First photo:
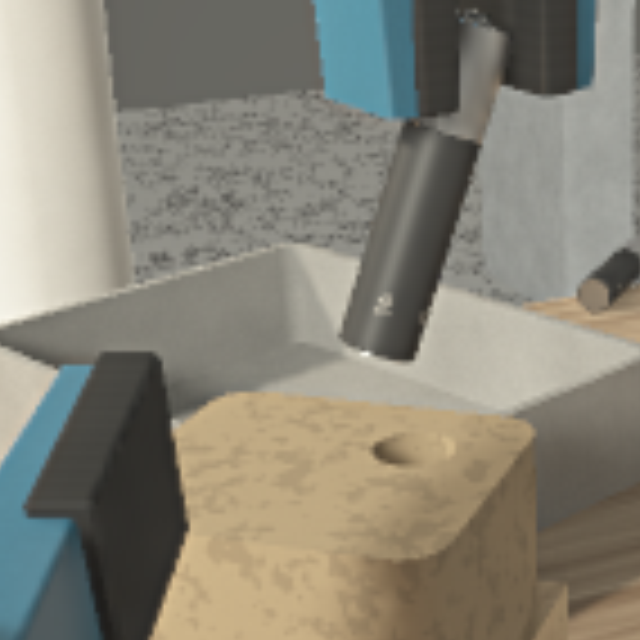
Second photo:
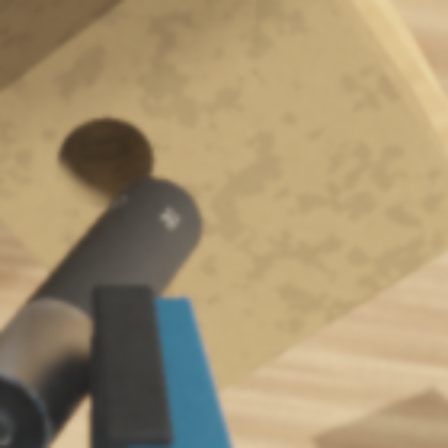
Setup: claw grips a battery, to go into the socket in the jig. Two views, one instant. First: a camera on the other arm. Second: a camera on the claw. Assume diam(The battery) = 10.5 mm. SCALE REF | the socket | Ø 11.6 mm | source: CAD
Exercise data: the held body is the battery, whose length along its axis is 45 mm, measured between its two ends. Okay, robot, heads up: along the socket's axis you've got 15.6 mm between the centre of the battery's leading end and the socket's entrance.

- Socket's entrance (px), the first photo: (413, 448)
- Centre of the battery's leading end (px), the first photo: (375, 351)
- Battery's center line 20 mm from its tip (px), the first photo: (420, 205)
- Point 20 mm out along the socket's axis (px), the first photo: (406, 310)
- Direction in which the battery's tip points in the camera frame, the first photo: [-0.31, 0.93, 0.18]
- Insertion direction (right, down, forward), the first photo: [0.01, 0.91, 0.42]
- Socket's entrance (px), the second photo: (105, 163)
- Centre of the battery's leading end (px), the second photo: (158, 219)
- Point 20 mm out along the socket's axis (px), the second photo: (113, 241)
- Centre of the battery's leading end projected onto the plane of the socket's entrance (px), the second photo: (149, 159)
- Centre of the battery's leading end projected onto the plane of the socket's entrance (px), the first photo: (382, 459)
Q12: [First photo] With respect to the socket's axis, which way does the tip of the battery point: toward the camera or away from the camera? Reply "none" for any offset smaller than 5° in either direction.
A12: Toward
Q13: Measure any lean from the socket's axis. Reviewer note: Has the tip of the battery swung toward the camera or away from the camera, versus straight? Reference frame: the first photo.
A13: The tip has swung 12° toward the camera.
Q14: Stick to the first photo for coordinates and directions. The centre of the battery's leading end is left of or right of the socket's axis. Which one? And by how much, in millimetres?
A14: Left, 4.3 mm
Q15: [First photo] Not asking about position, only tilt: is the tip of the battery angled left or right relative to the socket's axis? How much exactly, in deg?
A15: Left, 20°
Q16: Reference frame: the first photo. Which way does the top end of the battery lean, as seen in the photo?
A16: Right
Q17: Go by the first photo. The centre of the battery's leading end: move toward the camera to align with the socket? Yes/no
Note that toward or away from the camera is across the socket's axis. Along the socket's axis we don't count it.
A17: No
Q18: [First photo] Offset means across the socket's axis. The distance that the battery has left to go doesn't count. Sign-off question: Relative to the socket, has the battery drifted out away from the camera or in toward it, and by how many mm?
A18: In toward the camera, 3.0 mm
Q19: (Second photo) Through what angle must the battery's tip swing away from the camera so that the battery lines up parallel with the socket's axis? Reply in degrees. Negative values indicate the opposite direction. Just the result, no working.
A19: -4
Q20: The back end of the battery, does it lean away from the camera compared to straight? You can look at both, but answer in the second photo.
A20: No
